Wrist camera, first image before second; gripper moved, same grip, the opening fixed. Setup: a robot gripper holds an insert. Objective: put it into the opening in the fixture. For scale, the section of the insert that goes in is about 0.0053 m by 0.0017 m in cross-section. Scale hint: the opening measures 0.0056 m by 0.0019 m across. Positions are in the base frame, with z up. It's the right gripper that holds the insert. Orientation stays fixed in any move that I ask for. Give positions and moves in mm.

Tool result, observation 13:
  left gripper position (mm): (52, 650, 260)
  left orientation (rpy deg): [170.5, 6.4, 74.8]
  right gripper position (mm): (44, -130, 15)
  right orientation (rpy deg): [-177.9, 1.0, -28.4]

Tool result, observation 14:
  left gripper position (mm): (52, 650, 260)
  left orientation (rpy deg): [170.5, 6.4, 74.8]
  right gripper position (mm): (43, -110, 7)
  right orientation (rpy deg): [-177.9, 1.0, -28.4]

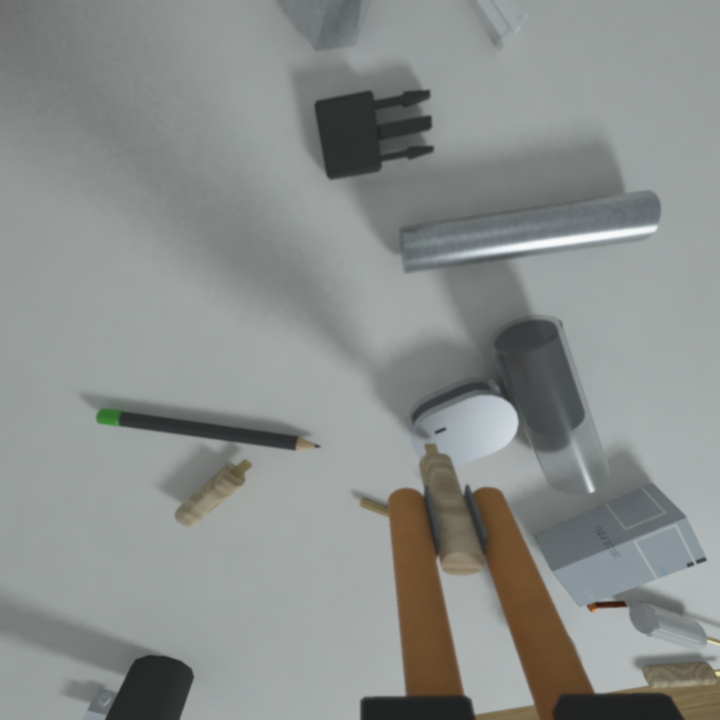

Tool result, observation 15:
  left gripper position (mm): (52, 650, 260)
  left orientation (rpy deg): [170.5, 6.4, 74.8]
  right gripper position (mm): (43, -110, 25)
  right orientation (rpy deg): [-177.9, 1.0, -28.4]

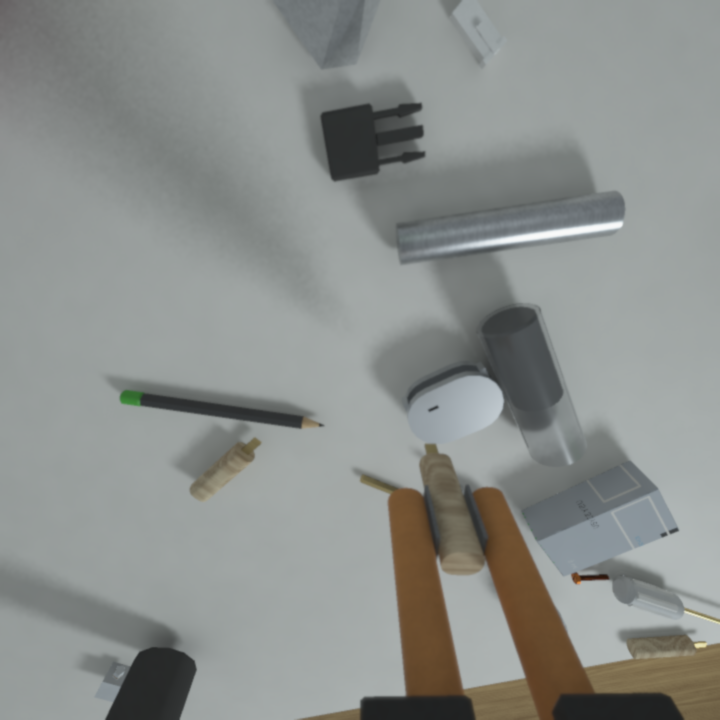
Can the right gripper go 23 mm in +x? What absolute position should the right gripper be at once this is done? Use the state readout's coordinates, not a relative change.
(66, -110, 25)
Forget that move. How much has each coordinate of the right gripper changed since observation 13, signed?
(-1, 20, 10)
